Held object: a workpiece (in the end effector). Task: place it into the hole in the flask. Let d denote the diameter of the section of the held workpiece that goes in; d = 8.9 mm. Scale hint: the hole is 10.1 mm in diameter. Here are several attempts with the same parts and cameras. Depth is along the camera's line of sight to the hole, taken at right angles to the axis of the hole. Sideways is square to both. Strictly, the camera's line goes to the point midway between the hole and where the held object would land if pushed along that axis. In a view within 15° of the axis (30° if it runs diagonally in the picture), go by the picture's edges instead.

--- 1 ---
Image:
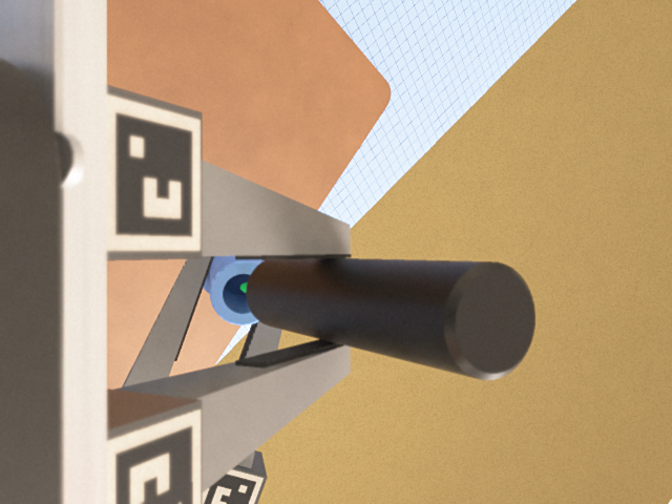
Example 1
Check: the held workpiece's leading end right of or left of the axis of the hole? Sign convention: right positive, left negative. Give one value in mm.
0.2
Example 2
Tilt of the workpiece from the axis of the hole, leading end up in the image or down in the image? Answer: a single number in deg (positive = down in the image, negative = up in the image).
8.2
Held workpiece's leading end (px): (243,287)
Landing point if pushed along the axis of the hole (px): (243,286)
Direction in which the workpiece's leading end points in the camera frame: [-0.48, 0.00, 0.88]
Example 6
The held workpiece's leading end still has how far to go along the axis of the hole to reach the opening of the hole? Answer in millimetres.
Unclear from nearly end-on: about 0 to 15 mm. A side view would settle it.

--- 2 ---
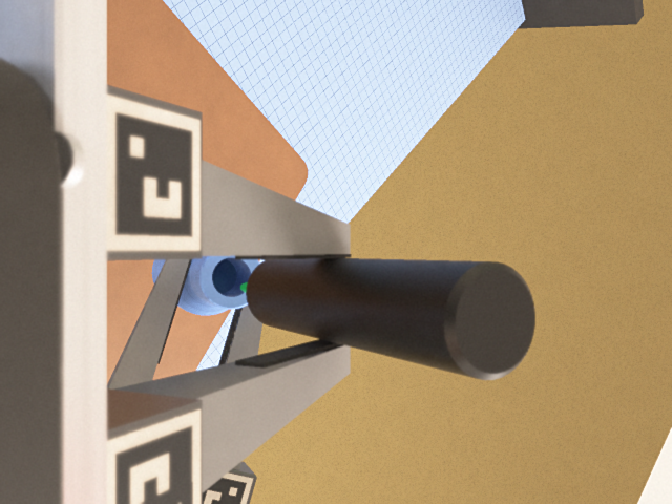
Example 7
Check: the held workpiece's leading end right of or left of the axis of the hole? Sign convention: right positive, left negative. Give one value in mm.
1.6
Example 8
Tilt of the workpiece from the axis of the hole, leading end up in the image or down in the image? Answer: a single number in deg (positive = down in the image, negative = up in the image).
-1.0
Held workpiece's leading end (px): (243,287)
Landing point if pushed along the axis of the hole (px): (238,286)
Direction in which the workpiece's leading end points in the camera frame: [-0.48, 0.00, 0.88]
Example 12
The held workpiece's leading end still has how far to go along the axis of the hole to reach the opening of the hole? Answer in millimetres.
Unclear from nearly end-on: about 4 to 23 mm. A side view would settle it.

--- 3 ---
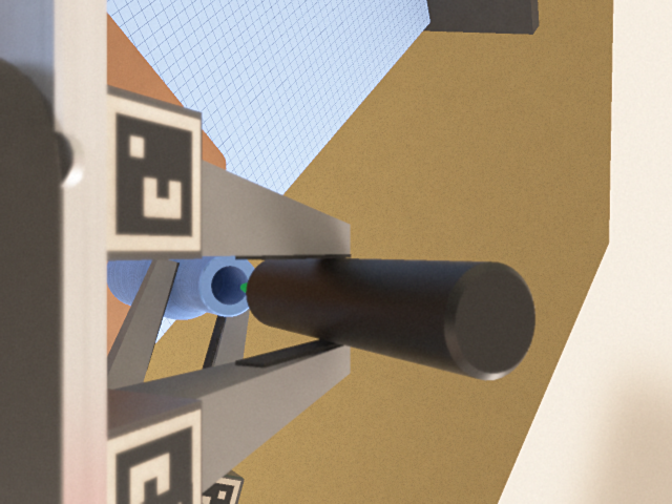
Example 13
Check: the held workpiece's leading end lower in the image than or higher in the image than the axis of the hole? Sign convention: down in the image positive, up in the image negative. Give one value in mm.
0.0
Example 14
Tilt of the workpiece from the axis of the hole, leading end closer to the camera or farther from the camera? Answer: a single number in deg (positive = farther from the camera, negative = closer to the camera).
0.0
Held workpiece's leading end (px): (243,287)
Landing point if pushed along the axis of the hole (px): (230,285)
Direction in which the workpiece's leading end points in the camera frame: [-0.48, 0.00, 0.88]
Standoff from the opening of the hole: 10.0 mm

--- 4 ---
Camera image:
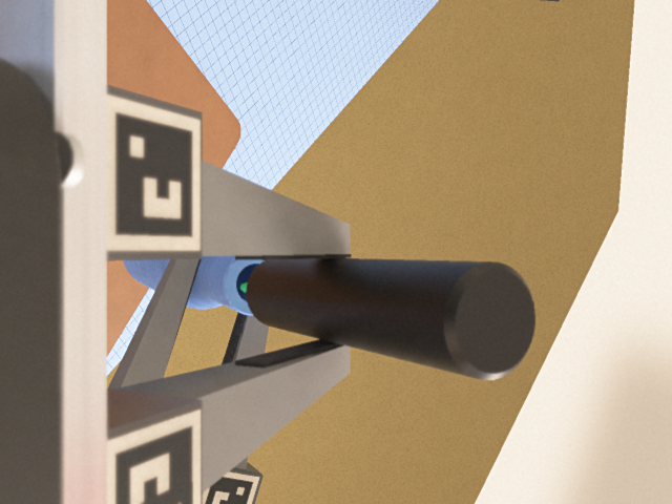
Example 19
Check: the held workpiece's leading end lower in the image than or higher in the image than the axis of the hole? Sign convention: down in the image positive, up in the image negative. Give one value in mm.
1.7
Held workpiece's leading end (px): (243,287)
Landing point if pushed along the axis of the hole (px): (241,286)
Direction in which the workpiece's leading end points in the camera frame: [-0.48, 0.00, 0.88]
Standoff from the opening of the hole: 1.7 mm

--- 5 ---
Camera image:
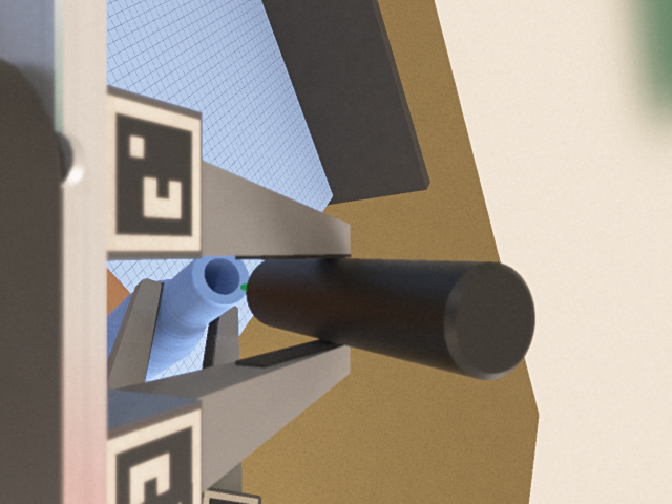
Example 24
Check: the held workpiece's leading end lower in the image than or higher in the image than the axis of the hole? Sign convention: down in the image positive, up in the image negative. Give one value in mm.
5.5
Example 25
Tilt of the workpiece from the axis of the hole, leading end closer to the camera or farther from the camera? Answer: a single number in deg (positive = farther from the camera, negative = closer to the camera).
17.2
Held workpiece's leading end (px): (243,287)
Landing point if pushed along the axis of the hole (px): (225,300)
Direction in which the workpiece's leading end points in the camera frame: [-0.48, 0.00, 0.88]
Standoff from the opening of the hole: 10.8 mm

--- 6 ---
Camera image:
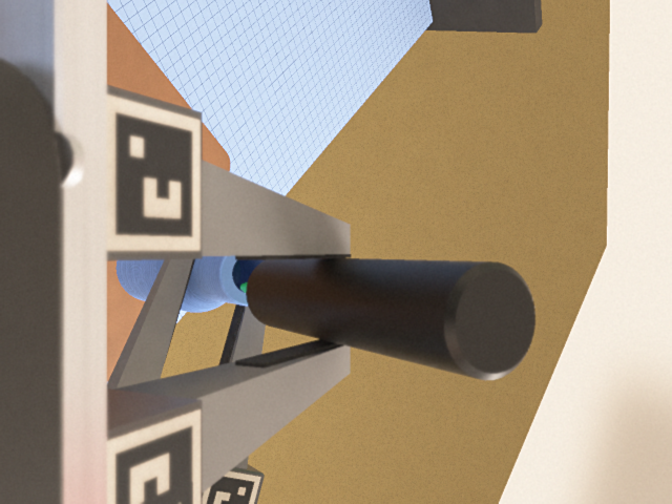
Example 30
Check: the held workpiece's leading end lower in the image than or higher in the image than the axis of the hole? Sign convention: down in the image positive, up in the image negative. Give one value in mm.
3.5
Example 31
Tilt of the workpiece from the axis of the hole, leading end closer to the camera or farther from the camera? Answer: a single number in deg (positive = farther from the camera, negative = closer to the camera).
0.2
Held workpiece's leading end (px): (243,287)
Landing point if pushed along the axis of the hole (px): (240,286)
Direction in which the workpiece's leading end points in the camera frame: [-0.48, 0.00, 0.88]
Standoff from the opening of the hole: 2.3 mm

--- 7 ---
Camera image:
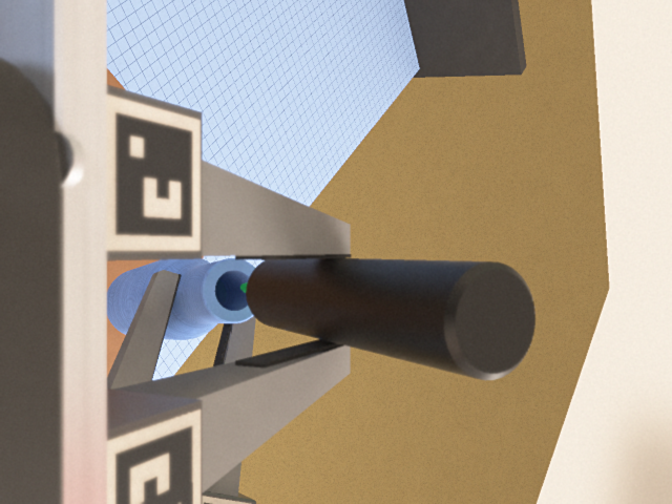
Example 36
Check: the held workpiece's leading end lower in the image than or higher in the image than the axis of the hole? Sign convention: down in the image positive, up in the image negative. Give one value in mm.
-0.5
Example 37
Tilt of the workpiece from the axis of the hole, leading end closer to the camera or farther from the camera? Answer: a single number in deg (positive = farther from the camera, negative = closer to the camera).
0.7
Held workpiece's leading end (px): (243,287)
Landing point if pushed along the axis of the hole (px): (239,287)
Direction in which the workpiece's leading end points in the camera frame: [-0.48, 0.00, 0.88]
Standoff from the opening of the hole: 2.8 mm

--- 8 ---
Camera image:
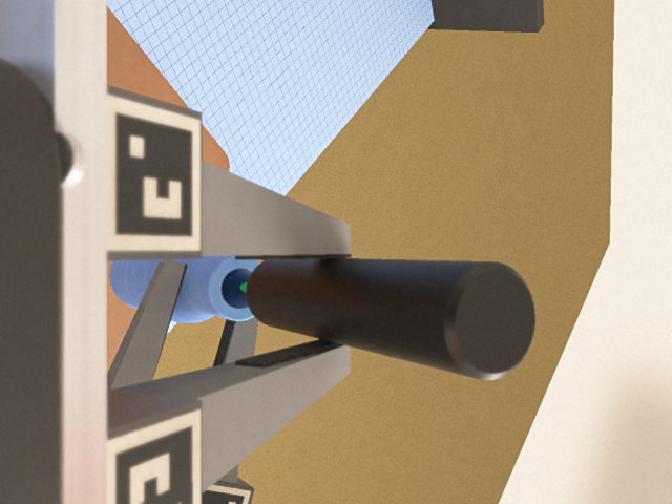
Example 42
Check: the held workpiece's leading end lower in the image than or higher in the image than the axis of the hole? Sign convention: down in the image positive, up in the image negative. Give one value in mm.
-0.4
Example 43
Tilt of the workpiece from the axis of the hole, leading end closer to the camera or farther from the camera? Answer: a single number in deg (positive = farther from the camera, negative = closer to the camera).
0.0
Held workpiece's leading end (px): (243,287)
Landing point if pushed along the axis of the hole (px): (240,286)
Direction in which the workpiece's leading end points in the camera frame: [-0.48, 0.00, 0.88]
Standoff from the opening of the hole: 2.2 mm
